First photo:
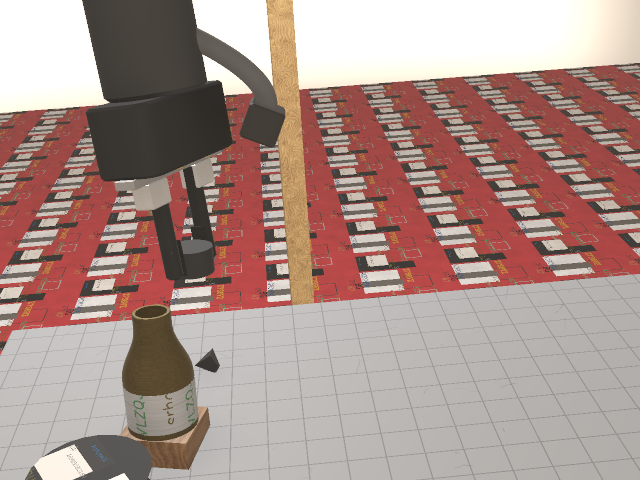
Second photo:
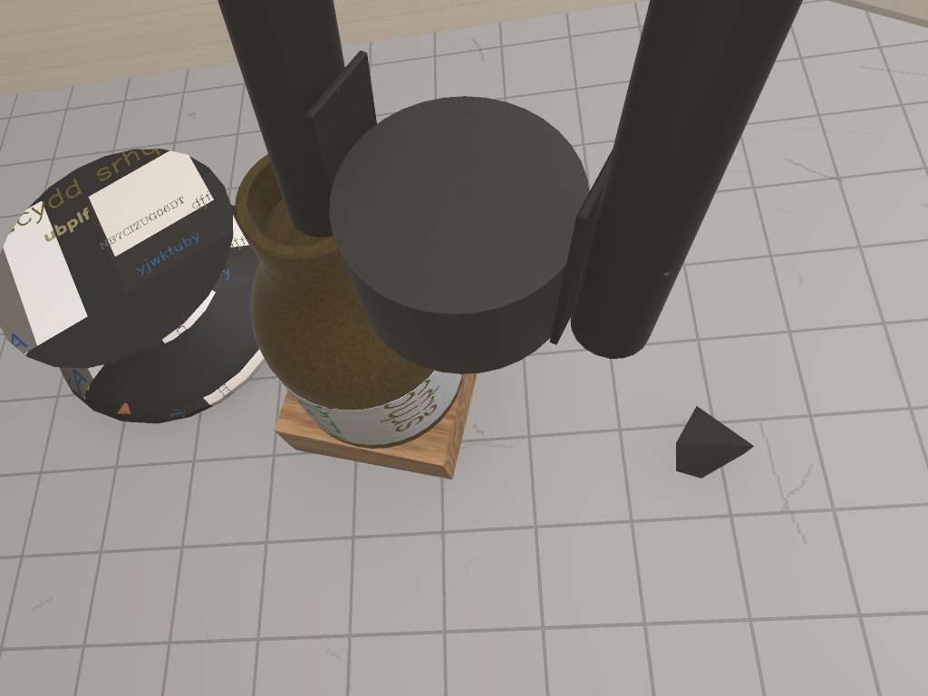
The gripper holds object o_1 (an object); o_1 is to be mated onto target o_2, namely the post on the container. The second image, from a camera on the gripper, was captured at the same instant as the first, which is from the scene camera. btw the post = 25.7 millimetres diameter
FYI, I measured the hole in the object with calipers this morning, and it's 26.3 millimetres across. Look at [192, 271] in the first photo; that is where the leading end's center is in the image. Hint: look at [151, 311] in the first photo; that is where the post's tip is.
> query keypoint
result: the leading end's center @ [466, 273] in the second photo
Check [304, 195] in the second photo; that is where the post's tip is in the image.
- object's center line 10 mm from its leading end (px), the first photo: [191, 258]
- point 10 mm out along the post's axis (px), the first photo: [149, 297]
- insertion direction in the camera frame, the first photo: [0.04, 0.95, 0.31]
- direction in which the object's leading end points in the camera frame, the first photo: [0.05, 0.95, 0.31]
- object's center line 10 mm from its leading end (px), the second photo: [462, 235]
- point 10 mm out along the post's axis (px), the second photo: [288, 160]
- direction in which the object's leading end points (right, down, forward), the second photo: [0.05, 0.40, 0.92]
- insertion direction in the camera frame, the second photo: [0.05, 0.39, 0.92]
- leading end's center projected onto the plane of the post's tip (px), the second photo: [471, 321]
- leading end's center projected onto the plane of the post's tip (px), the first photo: [194, 292]
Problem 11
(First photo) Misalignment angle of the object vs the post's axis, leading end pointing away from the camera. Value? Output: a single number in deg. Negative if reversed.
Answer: 0
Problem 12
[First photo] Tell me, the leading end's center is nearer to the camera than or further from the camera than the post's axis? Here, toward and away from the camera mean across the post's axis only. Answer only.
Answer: further
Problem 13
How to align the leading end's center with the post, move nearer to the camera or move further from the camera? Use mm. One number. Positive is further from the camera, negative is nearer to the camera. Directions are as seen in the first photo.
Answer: -25.6
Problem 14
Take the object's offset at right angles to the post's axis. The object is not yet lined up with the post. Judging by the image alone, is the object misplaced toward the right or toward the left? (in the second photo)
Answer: Toward the right
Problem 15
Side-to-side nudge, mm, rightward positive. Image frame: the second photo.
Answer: -20.9 mm
